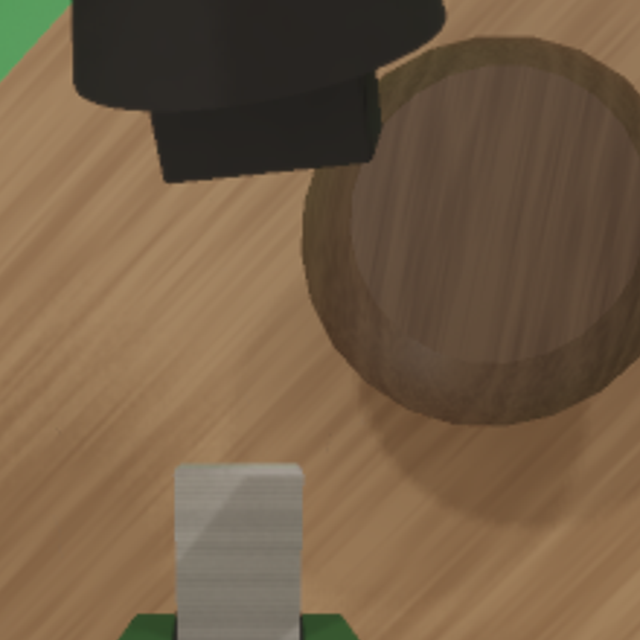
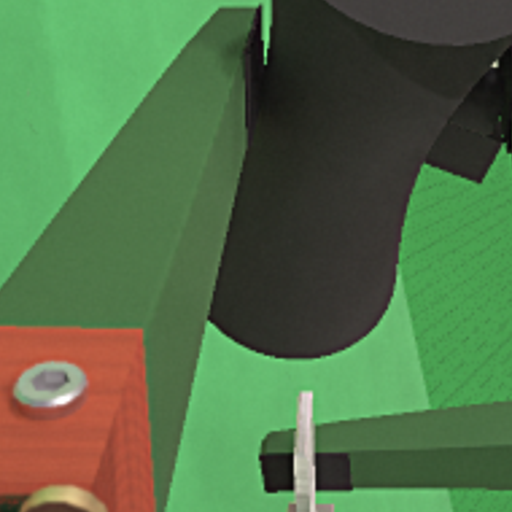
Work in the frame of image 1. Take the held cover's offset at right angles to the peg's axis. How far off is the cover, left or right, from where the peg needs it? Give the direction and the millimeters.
3.6 mm right
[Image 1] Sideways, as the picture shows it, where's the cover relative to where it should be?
Too far right
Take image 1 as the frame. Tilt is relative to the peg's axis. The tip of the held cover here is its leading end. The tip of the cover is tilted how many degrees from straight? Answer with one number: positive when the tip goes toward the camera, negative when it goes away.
-14°
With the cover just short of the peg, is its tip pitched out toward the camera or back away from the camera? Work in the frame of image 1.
Back away from the camera
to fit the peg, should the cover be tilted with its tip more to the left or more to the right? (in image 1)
left
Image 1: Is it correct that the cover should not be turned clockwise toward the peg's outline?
Yes
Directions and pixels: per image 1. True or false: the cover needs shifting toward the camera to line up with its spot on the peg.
True
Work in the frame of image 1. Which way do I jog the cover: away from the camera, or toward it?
toward
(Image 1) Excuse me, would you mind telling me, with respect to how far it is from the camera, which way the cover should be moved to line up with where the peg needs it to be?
Nearer the camera
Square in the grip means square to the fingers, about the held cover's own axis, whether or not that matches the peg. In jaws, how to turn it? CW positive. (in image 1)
-13°
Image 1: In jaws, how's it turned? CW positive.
+13°
